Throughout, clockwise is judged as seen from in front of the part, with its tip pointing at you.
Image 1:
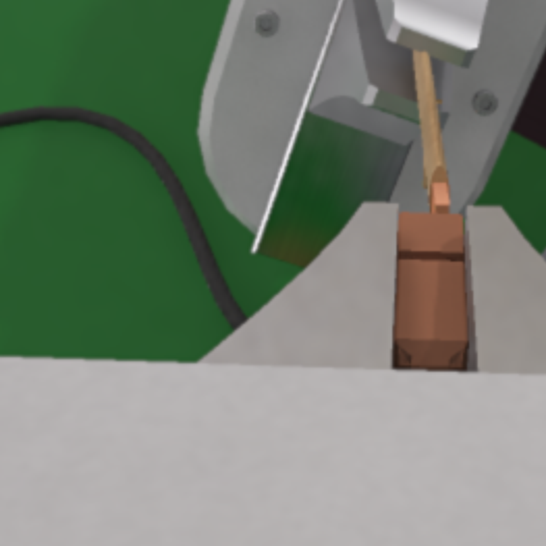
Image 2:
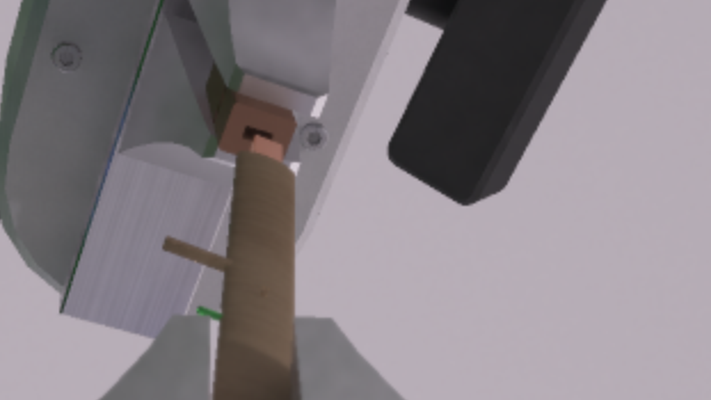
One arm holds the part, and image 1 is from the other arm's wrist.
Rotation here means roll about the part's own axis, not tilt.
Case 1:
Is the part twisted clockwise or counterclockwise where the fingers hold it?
Counterclockwise
